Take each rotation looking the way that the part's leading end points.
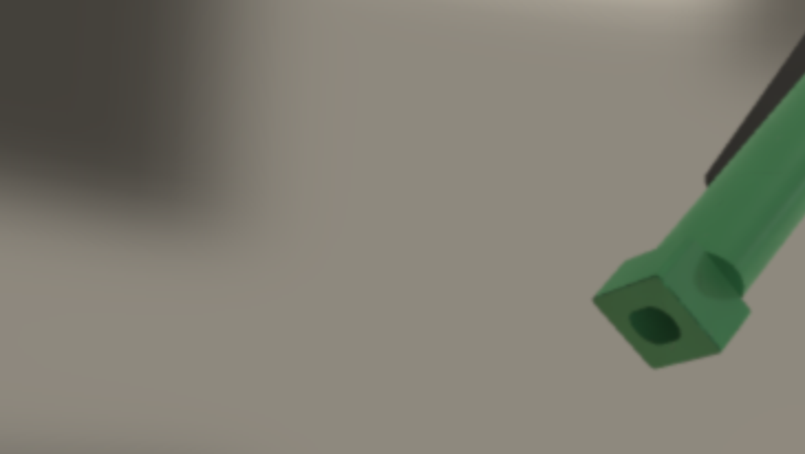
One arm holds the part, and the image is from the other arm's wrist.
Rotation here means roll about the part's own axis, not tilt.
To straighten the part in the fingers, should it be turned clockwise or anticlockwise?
anticlockwise
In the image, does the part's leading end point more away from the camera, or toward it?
toward
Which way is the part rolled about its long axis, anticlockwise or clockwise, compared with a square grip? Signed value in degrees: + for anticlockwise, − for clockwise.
-11
